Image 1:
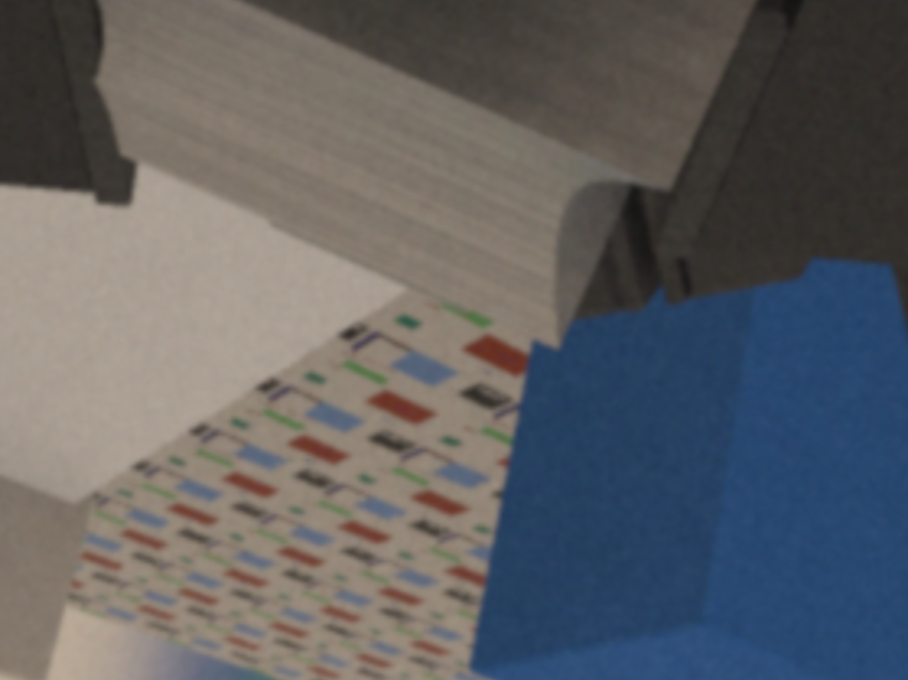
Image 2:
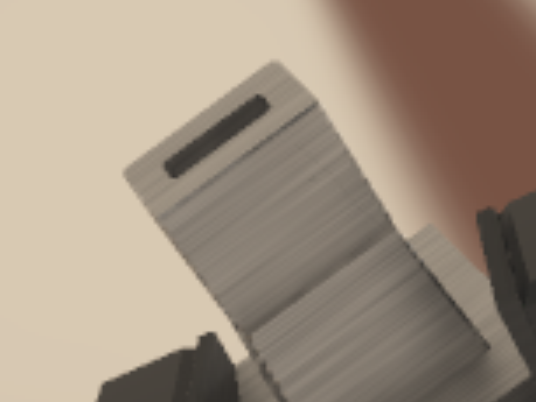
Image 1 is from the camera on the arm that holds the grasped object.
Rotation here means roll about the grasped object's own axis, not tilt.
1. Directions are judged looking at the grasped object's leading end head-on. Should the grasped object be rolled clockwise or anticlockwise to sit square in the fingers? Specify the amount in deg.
18° clockwise
